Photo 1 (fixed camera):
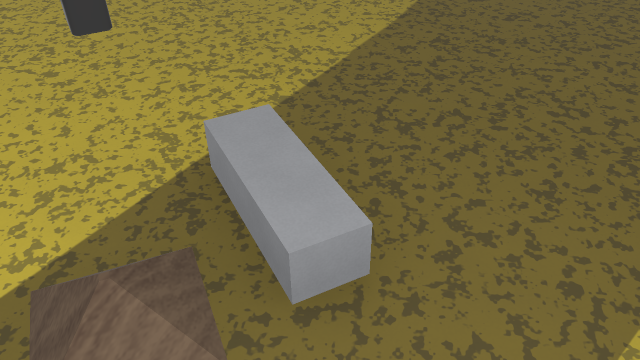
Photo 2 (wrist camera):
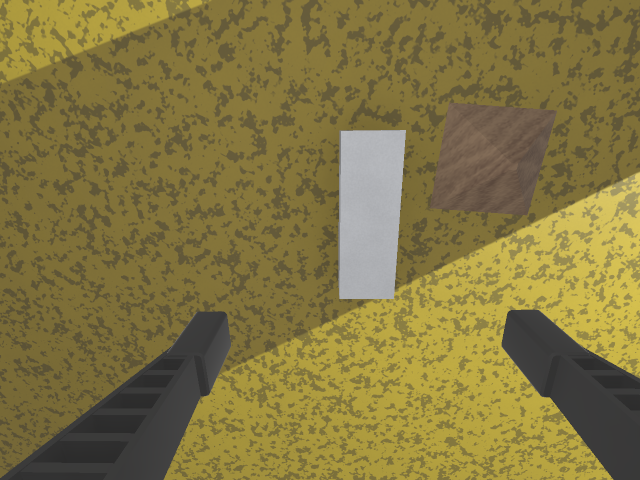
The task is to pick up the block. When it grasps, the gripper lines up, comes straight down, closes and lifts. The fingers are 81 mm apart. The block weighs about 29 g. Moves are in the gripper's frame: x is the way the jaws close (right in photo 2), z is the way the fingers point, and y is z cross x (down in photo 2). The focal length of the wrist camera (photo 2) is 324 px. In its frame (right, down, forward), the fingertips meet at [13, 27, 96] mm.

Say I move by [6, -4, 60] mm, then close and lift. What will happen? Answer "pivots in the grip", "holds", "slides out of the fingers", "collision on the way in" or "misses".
holds
